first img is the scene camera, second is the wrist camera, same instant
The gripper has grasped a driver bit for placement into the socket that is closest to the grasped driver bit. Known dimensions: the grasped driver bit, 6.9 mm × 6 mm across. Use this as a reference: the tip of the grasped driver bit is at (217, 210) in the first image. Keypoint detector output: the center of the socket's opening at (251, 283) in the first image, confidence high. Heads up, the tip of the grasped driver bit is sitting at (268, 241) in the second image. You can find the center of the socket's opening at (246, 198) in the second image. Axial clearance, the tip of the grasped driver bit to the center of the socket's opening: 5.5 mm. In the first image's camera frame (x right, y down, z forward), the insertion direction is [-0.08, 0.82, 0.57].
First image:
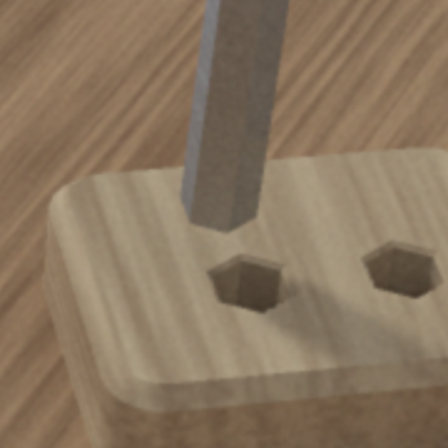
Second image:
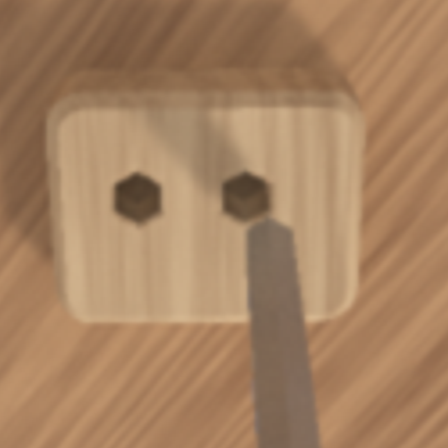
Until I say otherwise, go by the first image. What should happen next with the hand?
Shift the driver bit 3.6 mm right and 2.5 mm to the near side. Then push it straight in.
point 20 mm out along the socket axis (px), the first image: (272, 97)
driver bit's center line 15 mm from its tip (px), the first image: (237, 74)
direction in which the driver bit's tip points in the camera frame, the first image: [-0.10, 0.80, 0.60]
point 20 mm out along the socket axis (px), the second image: (252, 264)
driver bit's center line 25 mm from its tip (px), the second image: (276, 324)
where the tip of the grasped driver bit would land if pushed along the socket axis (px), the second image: (266, 223)
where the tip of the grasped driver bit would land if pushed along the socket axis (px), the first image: (212, 260)

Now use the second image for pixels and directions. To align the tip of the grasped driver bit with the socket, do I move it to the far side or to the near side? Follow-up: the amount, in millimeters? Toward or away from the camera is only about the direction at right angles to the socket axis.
3.8 mm to the near side

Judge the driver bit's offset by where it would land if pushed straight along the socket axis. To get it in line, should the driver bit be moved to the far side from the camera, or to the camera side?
To the camera side, 3.8 mm.
